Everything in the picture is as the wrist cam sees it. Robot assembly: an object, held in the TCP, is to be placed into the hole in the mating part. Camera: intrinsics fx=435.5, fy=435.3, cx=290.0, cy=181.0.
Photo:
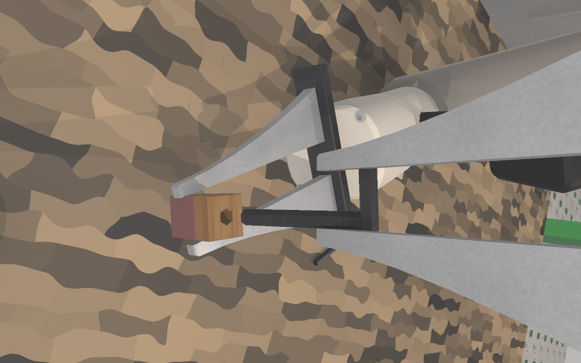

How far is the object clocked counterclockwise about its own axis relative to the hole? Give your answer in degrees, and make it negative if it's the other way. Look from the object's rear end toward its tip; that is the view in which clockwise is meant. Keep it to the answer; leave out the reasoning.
2
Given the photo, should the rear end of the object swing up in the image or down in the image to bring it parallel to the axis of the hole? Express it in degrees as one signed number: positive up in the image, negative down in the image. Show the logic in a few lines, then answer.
Tip at (244, 217)
30 mm back along its center line: (337, 220)
If it were straight, that would be at (319, 221)
The difference has a component of 2.0 px up in the image
At about 3.88 px/mm, that's 2.0 / 3.88 = 0.5 mm
Its rear end leans asin(0.5 / 30) = 1° that way, so its tip points down in the image
=> -1
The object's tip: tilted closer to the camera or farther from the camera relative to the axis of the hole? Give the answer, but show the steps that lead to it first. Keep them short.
If it were straight, the object would be seen about 39° from end-on
It's seen about 55° from end-on
Its rear end leans 55 - 39 = 16° farther from the camera, so its tip points closer to the camera
=> Closer
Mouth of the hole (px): (226, 216)
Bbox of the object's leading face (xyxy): [240, 209, 248, 224]
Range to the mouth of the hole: 14.0 cm
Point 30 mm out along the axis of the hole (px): (293, 220)
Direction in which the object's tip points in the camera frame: [-0.88, 0.01, 0.48]
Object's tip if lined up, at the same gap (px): (246, 217)
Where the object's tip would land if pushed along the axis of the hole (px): (224, 216)
